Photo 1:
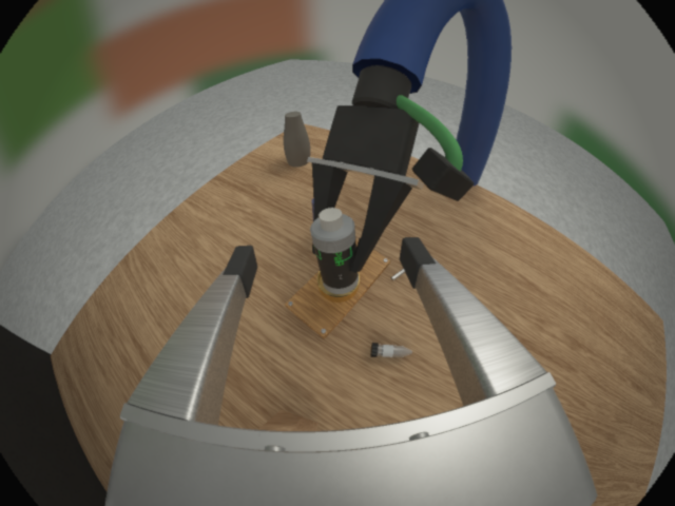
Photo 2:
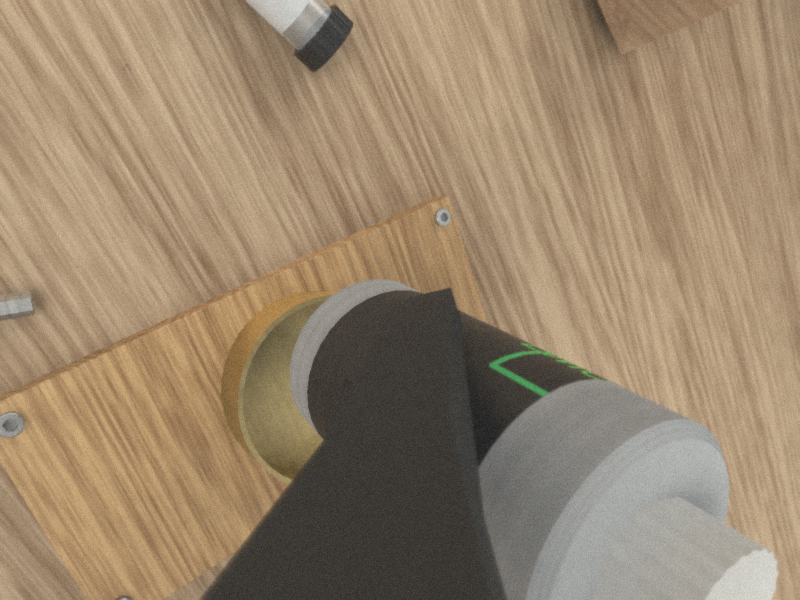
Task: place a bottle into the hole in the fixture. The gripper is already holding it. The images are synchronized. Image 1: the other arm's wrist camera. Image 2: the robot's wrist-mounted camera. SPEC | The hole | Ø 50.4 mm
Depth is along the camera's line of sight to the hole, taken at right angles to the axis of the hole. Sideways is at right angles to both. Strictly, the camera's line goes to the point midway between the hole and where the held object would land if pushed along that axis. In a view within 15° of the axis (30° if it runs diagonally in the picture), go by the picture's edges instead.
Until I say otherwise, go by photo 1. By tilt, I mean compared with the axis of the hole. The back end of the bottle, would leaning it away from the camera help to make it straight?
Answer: No
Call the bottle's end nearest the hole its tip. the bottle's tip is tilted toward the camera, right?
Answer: yes
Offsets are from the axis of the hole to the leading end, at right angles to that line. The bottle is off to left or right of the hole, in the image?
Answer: Right
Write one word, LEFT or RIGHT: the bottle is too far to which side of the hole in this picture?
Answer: RIGHT
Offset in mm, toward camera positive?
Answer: 11 mm
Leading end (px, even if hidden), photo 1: x=340, y=280
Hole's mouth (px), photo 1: x=338, y=278
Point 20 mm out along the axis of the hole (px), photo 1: x=338, y=269
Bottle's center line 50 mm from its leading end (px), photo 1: x=335, y=250
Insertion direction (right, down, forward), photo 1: [0.02, 0.58, 0.81]
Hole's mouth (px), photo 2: x=334, y=392
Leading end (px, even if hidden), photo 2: x=365, y=358
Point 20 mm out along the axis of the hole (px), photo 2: x=370, y=409
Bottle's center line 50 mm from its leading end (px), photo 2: x=493, y=452
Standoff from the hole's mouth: 13 mm
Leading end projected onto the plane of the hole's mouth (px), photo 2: x=342, y=350
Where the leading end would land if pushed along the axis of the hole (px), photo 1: x=340, y=285
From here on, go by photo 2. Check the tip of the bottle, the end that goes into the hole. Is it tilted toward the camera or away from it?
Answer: Toward the camera
